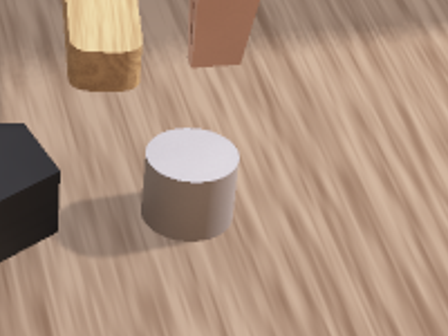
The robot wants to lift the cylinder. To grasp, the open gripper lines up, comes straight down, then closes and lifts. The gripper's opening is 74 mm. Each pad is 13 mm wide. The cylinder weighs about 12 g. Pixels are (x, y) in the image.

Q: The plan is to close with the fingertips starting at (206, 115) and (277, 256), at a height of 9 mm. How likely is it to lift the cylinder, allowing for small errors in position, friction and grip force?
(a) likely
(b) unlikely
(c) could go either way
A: c
